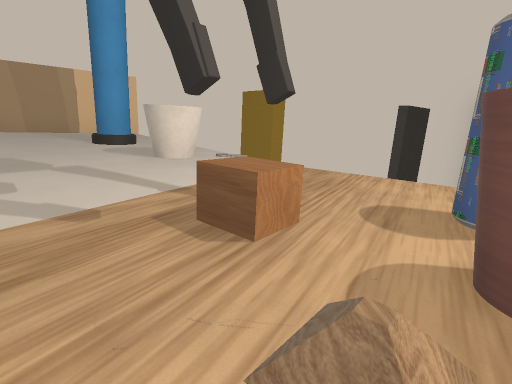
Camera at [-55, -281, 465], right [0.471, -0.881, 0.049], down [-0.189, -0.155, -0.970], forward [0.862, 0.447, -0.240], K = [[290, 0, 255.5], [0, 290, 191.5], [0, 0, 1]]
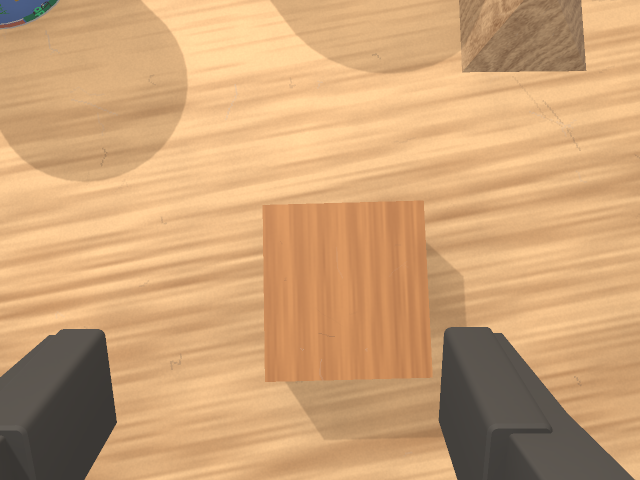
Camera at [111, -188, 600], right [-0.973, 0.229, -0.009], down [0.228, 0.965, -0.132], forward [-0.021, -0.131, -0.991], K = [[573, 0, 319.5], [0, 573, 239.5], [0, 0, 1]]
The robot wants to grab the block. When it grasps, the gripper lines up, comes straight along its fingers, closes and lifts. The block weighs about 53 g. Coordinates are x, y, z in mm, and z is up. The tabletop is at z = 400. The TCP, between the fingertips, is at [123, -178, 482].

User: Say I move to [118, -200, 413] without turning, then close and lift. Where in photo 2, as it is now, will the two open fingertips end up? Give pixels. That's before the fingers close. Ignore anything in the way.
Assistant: [192, 286] and [395, 284]

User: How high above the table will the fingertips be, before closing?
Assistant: 13 mm

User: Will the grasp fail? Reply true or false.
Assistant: true
